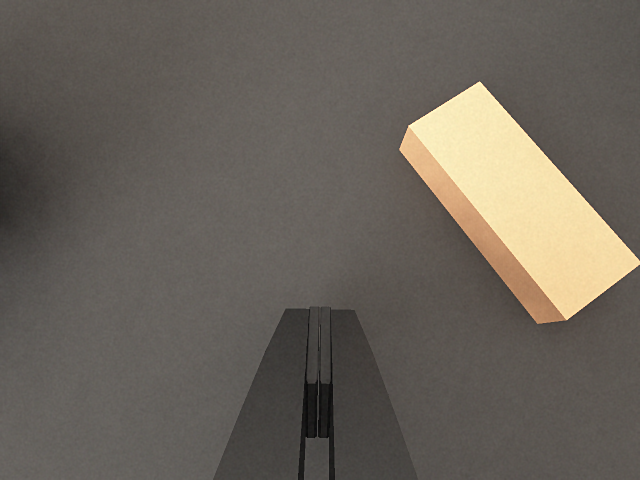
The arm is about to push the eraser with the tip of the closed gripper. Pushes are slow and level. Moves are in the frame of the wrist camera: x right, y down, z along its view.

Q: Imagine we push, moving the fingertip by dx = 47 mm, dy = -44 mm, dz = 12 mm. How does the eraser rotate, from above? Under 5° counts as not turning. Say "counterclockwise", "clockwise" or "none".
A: clockwise

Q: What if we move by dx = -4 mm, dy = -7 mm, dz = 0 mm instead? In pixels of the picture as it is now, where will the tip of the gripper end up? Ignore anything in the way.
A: (300, 298)

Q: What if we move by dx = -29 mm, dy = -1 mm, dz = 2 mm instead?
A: (186, 326)

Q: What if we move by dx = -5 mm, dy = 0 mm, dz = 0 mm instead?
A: (296, 333)
